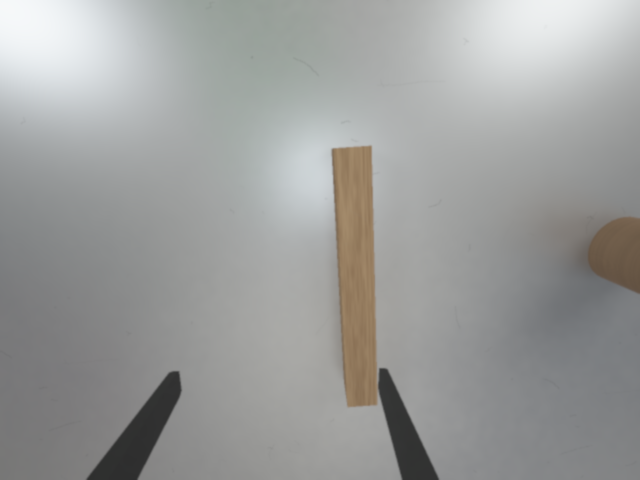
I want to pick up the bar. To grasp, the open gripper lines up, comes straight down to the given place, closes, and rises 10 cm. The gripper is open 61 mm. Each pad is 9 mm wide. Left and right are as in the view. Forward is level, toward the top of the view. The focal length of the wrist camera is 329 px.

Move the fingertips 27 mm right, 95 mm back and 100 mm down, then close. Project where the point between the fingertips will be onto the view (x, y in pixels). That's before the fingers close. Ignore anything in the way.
[338, 399]

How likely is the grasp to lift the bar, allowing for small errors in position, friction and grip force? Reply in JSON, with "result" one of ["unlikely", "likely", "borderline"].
{"result": "unlikely"}

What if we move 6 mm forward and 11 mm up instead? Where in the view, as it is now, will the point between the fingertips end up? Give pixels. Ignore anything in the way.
[277, 384]

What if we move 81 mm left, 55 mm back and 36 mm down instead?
[112, 433]

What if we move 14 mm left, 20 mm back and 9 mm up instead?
[234, 457]

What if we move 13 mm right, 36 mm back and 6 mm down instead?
[320, 455]

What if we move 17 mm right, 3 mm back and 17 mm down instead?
[332, 353]

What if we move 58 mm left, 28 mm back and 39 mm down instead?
[158, 376]

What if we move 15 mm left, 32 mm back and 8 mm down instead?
[243, 440]

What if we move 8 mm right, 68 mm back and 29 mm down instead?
[309, 465]
